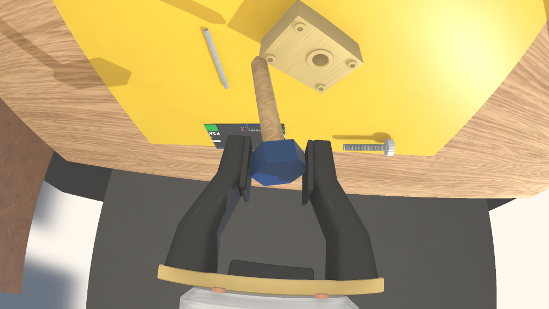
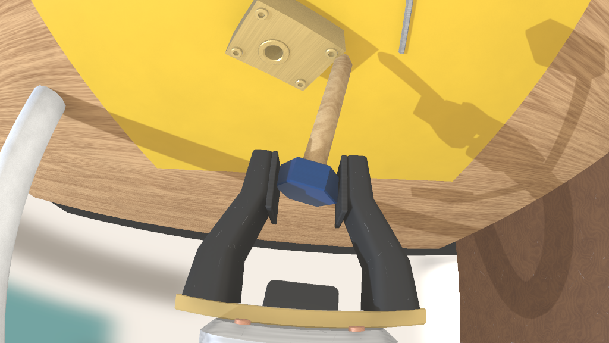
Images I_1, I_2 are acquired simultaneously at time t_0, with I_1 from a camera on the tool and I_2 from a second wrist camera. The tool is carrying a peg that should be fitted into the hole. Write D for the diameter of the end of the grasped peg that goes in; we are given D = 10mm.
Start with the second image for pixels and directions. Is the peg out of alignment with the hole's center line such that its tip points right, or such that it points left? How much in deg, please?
Right, 12°

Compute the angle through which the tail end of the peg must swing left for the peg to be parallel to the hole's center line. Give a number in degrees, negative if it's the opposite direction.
-12

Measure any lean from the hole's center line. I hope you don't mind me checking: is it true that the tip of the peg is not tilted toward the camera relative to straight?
No

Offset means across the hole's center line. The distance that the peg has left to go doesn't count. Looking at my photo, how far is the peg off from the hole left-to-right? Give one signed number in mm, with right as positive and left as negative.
+38.8 mm

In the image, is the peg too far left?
No
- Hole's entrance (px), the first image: (320, 60)
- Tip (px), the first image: (258, 58)
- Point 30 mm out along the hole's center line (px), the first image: (323, 96)
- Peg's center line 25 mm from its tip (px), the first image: (263, 84)
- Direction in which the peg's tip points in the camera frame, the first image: [-0.16, -0.84, 0.51]
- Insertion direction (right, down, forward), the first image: [0.06, -0.88, 0.46]
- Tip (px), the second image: (345, 56)
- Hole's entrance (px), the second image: (273, 53)
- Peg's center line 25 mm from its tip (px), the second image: (335, 89)
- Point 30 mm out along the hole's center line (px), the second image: (265, 92)
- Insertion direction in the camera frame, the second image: [0.06, -0.88, 0.46]
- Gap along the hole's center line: 0.6 mm
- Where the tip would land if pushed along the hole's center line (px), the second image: (345, 56)
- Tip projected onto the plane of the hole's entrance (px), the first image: (258, 57)
